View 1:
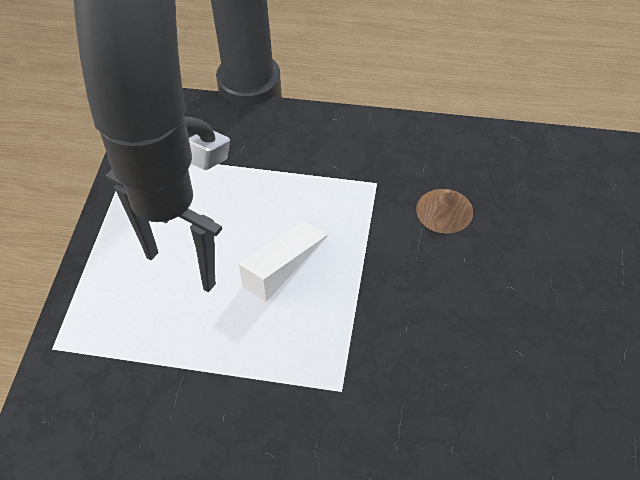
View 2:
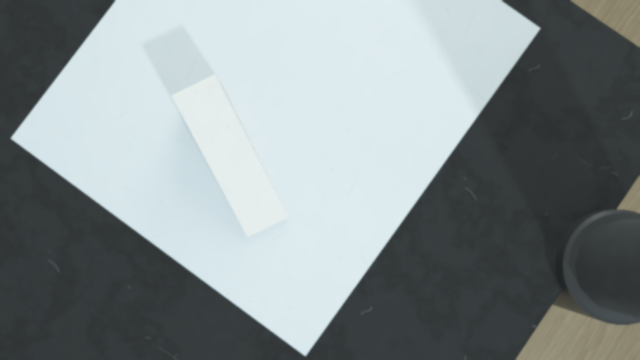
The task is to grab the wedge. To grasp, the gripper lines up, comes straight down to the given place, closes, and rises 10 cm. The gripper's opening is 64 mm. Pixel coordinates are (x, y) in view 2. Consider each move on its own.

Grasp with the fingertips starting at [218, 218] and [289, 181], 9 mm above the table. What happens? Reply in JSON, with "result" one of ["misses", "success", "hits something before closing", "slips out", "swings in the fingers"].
{"result": "success"}

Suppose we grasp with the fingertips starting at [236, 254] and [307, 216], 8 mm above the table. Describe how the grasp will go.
The fingers miss it, and close on air.

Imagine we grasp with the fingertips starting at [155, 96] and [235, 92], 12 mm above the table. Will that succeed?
No

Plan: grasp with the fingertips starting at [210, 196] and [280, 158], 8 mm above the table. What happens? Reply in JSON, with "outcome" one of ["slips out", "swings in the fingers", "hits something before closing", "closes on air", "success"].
{"outcome": "success"}

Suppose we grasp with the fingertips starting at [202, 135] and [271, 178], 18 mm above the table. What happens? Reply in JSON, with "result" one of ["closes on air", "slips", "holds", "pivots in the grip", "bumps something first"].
{"result": "bumps something first"}

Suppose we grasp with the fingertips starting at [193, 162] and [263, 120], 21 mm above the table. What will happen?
It's held firmly, and lifts cleanly.

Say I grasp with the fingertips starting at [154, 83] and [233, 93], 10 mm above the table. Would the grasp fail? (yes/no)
yes

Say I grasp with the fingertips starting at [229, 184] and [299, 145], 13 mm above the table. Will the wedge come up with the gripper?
No.

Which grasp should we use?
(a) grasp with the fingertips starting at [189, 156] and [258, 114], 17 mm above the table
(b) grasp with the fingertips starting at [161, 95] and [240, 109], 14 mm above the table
(a)

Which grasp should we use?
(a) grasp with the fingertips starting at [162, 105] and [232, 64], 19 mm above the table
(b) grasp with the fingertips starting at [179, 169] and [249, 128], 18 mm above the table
(b)
